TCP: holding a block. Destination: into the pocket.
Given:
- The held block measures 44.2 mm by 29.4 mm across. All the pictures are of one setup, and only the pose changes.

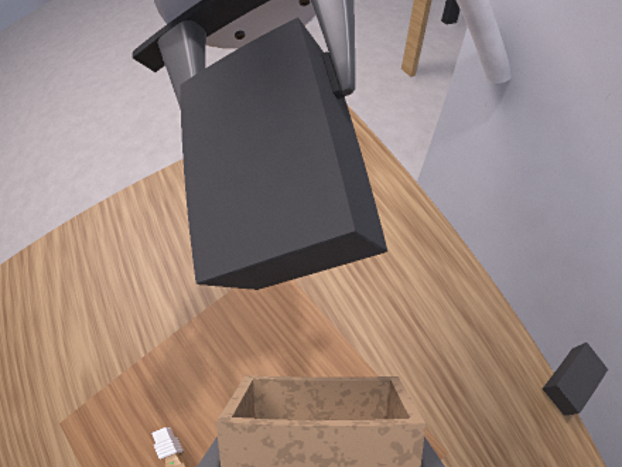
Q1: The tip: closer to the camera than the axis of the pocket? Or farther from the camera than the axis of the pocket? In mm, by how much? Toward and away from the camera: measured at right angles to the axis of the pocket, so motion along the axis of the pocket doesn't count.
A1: 2.5 mm closer

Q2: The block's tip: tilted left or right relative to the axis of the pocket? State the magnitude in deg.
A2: 12 deg right

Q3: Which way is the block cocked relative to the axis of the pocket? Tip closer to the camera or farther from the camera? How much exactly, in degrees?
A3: 14 deg closer
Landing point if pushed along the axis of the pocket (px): [296, 401]
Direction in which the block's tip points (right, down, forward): [0.21, 0.96, -0.19]

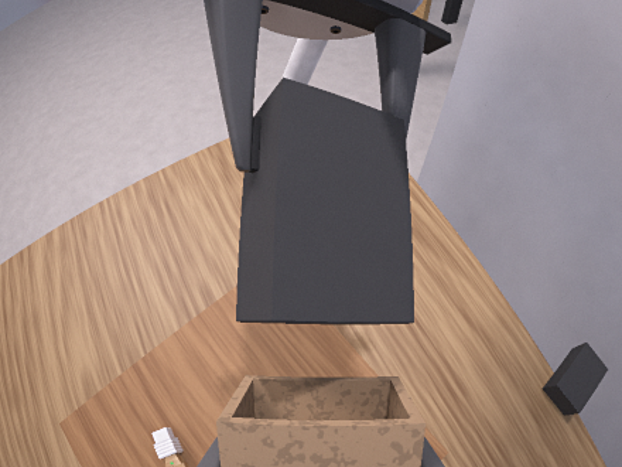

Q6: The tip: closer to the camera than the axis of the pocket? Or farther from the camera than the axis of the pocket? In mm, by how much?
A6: 6.2 mm farther

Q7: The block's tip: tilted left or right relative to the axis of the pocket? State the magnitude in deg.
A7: 0 deg

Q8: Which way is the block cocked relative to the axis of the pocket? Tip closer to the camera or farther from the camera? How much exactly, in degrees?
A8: 12 deg closer
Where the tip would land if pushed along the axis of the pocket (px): [323, 390]
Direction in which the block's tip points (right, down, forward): [-0.01, 0.99, -0.16]

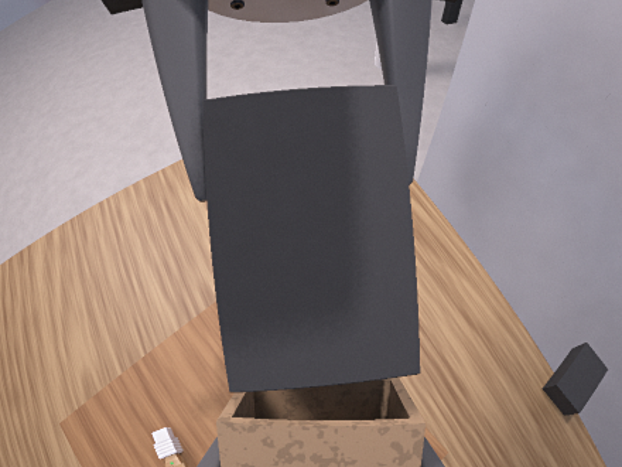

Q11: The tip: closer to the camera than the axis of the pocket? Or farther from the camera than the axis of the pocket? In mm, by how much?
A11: 6.1 mm closer

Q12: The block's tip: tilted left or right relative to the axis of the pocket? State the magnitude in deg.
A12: 5 deg right

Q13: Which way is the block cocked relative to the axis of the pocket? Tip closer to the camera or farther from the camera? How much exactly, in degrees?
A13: 2 deg farther
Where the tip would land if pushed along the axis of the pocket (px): [322, 406]
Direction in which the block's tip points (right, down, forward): [0.09, 0.99, 0.08]

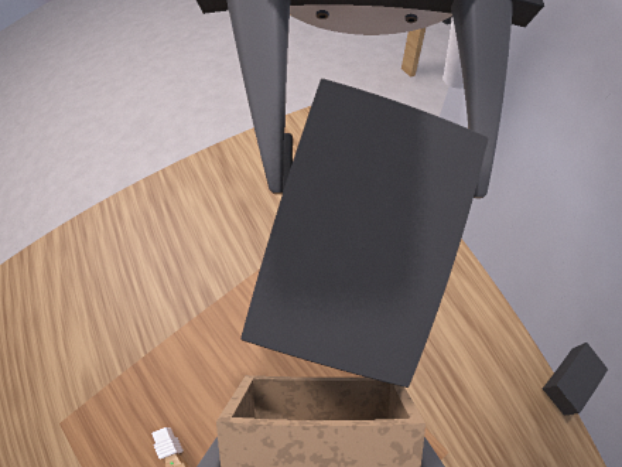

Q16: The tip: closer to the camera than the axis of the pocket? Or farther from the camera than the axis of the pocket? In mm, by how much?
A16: 2.3 mm farther

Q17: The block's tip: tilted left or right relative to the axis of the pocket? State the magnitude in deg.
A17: 17 deg left

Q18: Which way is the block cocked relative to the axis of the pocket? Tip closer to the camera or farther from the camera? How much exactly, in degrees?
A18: 3 deg farther
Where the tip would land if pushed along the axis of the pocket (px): [325, 395]
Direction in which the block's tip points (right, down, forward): [-0.30, 0.95, 0.10]

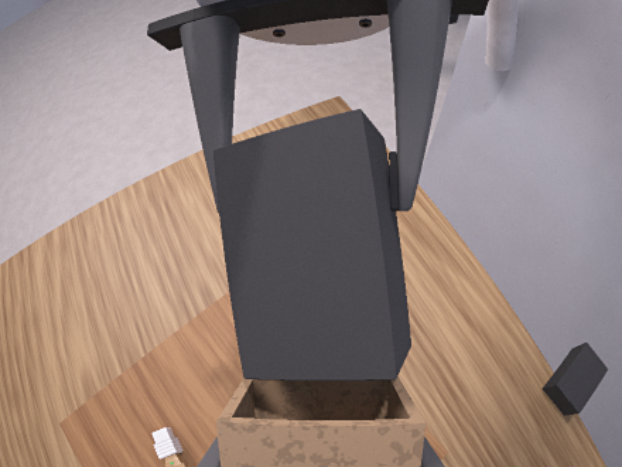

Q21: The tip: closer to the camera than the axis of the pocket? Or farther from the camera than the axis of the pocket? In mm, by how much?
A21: 7.1 mm farther

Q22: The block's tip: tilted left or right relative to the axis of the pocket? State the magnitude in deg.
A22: 8 deg right

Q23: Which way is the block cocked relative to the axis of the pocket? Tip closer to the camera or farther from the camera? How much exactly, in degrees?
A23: 0 deg
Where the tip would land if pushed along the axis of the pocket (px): [331, 389]
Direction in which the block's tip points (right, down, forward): [0.13, 0.99, 0.04]

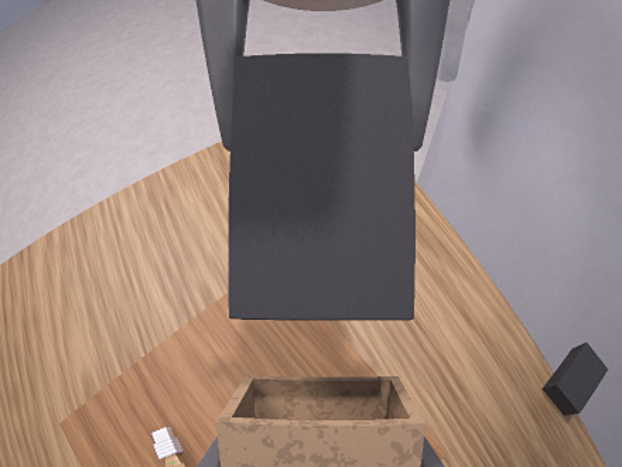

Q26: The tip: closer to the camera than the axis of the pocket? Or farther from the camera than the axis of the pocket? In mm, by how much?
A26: 0.0 mm

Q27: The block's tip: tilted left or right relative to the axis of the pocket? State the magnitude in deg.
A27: 0 deg

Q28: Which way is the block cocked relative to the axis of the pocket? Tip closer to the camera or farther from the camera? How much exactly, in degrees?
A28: 0 deg
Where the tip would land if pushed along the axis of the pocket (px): [321, 397]
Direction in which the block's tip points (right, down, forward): [0.00, 1.00, 0.04]

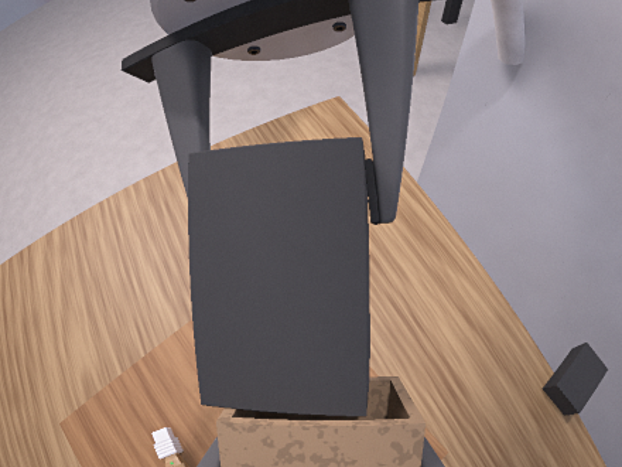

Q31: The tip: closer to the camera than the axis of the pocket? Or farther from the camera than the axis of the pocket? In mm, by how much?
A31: 2.0 mm farther

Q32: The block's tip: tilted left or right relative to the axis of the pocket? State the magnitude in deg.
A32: 2 deg right

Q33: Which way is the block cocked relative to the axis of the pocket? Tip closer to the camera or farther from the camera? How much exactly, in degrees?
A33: 1 deg farther
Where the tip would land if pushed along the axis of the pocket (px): [292, 395]
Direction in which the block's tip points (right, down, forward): [0.02, 1.00, 0.06]

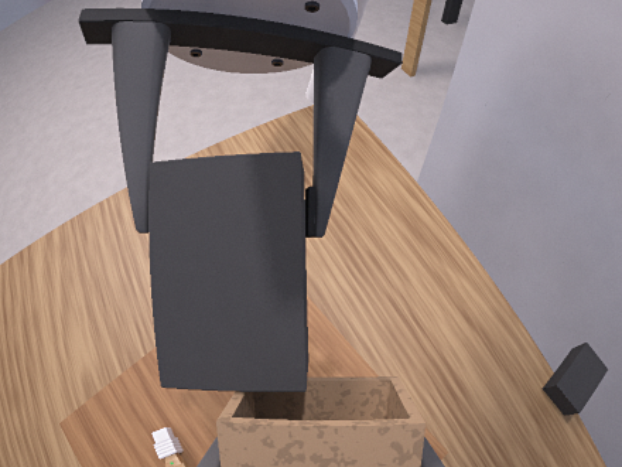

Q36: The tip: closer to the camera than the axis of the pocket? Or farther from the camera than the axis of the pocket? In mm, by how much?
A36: 17.2 mm farther

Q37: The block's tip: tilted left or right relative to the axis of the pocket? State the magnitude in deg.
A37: 1 deg right

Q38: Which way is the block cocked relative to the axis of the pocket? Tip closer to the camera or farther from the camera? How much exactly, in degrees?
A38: 1 deg farther
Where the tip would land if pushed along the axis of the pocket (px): [240, 379]
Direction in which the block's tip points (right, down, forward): [0.02, 1.00, 0.07]
